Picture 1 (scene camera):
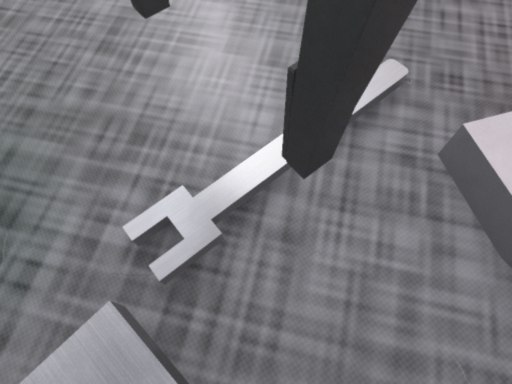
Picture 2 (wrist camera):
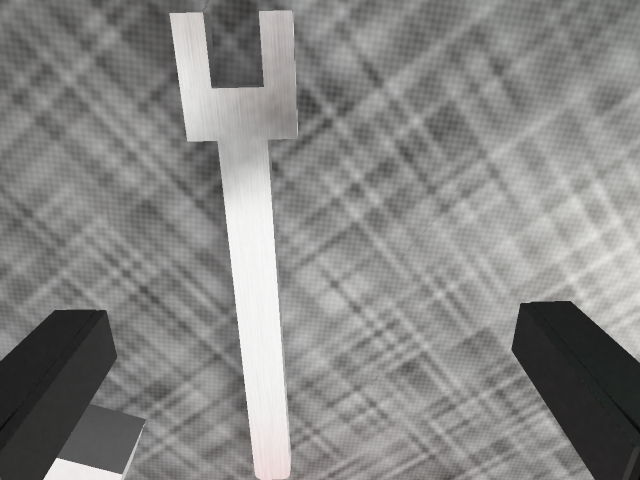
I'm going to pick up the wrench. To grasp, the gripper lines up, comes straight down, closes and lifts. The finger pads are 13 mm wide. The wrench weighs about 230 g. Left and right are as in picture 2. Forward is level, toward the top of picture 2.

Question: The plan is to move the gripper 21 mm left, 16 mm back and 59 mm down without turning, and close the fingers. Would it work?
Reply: Yes

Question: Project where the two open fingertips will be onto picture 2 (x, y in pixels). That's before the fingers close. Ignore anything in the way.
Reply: [127, 275] and [384, 270]

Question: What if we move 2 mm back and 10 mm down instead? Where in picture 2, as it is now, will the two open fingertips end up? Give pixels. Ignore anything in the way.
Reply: [129, 315] and [497, 308]

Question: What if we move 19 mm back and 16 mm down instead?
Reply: [147, 355] and [480, 349]
